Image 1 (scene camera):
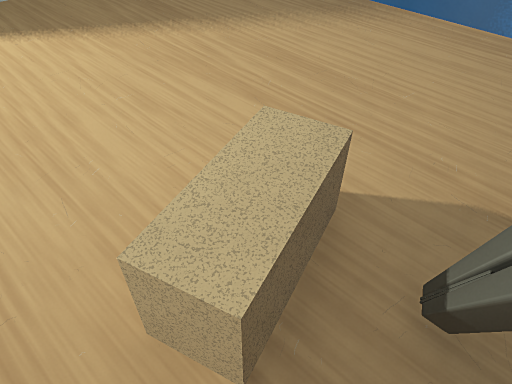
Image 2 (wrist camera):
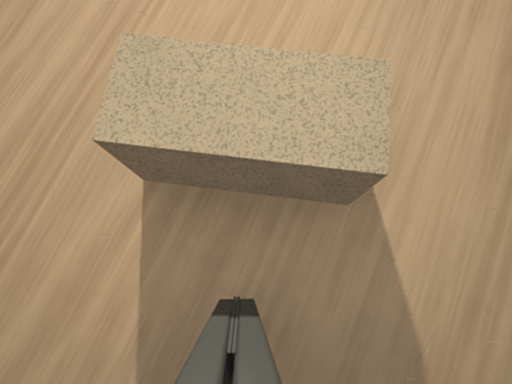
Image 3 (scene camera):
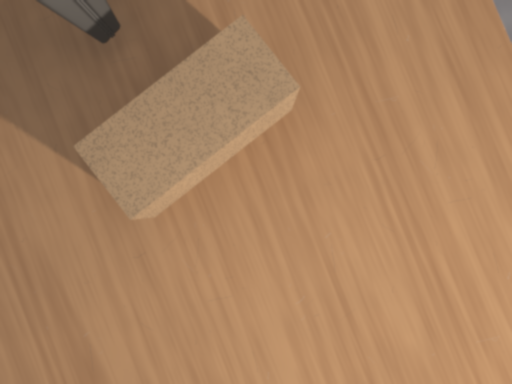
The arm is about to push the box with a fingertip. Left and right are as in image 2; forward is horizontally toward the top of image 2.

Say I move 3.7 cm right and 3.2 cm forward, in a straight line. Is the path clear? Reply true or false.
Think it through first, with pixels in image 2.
Path of the gripper's tip: (237, 311) to (322, 233)
Height above the table: 1.1 cm to 1.1 cm
Nothing is in the way.
Answer: true
